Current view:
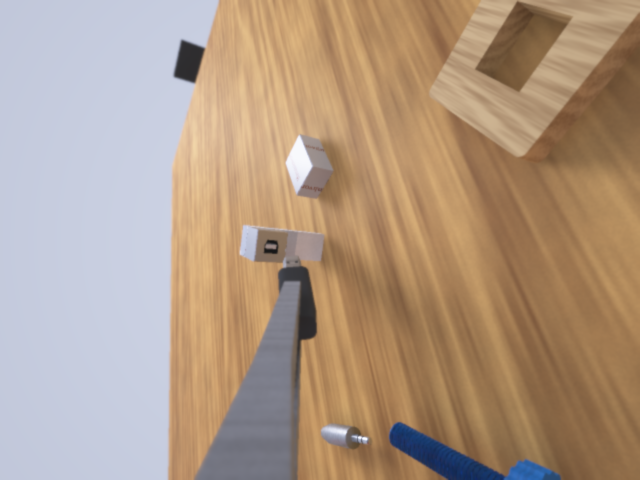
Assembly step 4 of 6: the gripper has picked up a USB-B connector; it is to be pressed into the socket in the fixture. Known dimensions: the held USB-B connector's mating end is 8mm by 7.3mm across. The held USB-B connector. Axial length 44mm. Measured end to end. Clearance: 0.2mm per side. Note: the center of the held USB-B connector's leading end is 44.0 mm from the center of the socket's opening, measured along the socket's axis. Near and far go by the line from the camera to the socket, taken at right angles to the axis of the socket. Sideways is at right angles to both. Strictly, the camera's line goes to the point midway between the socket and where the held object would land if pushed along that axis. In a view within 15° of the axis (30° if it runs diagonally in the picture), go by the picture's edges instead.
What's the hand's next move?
Swing the USB-B connector's rear end 25 degrees up in the image and 12 degrees away from the camera, pivoting on its tip. Turn it 15 degrees clockwise, as seen from its rear end. Shift the USB-B connector 3.5 mm up in the image and 7.4 mm away from the camera. Then guide it straight in.

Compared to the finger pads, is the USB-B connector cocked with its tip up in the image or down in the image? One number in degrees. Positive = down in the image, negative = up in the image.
0

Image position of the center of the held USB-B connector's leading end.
(291,262)

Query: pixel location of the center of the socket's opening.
(271,246)

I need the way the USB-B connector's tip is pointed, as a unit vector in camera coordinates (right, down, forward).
[-0.15, -0.44, 0.89]

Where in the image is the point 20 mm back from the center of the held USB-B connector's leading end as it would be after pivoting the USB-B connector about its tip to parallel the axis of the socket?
(313,272)
